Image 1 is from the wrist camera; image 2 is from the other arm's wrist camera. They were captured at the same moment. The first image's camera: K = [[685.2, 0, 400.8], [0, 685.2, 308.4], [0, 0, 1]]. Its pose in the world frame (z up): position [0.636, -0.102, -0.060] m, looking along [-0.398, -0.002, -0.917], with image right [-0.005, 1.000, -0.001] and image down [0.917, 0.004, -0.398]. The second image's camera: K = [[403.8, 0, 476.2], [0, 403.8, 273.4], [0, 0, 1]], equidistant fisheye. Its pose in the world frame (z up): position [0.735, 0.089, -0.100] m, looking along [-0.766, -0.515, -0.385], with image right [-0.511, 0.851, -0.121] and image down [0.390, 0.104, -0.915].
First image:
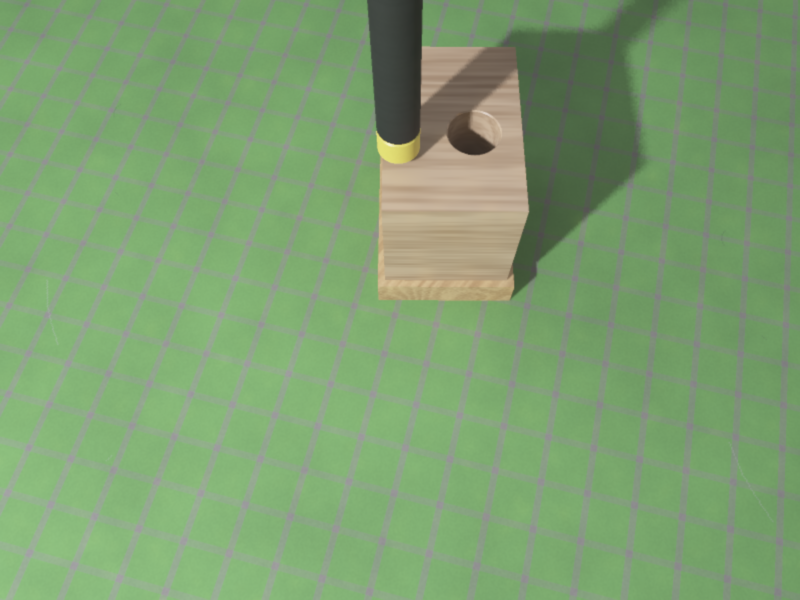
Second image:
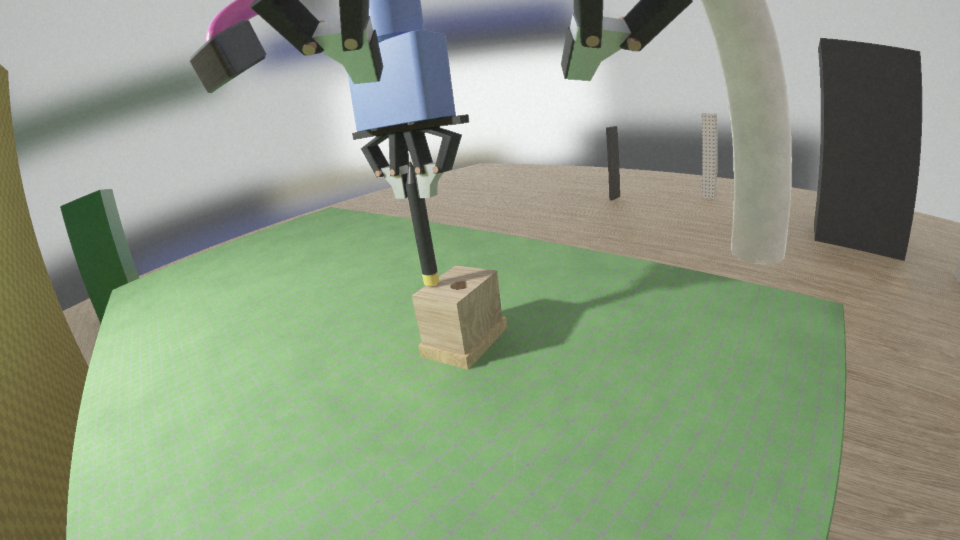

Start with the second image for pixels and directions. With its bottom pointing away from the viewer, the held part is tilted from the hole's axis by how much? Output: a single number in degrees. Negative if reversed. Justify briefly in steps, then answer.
If it were straight, the held part would be seen about 67° from end-on
It's seen about 67° from end-on
Its rear end leans 67 - 67 = 0°
Answer: 0
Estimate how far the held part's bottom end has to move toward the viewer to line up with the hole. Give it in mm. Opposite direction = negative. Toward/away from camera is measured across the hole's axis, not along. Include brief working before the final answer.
The second image: bottom at (432,283), hole at (460,285)
The first image: bottom at (398,148), hole at (474,132)
Let g be the gap along the axis, d the offset away from the second image's camera, and s the offset to the right in the second image
s ≈ -21.6 mm
In the second image it looks 4.5 mm out along the axis: 0.91 g + 0.4 d + 0.02 s = 4.5
In the first image it looks -20.9 mm across the axis (right is positive): -0.74 d + 0.67 s = -20.9
Solving: g = 1.6 mm, d = 8.7 mm
Answer: 8.7
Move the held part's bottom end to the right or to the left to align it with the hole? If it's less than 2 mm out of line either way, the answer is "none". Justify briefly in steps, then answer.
Bottom at (432,283), hole at (460,285)
Gap along the axis ≈ 1.5 mm
Pushed straight in, it lands at (432,285)
Its miss has a component of 27.8 px to the left
Scale that way ≈ 1.28 px/mm
Offset = 27.8 / 1.28 = 21.7 mm
Answer: Right
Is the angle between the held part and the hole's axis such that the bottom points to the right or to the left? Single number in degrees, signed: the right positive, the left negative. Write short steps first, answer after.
Bottom at (432,283)
50 mm back along its center line: (420,222)
If it were straight, that would be at (421,222)
The difference has a component of 0.7 px to the left
At about 1.34 px/mm, that's 0.7 / 1.34 = 0.5 mm
Its rear end leans asin(0.5 / 50) = 1° that way, so its bottom points to the right
Answer: 1
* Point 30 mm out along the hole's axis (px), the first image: (485,58)
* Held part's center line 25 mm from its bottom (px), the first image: (397,88)
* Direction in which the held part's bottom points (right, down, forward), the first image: [0.01, 0.40, 0.92]
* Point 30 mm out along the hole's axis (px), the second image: (455,248)
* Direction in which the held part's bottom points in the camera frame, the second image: [0.13, 0.92, 0.38]
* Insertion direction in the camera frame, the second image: [0.12, 0.92, 0.38]
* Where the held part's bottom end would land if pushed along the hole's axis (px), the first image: (398,151)
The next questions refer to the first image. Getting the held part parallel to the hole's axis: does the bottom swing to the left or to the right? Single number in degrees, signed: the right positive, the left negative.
-1
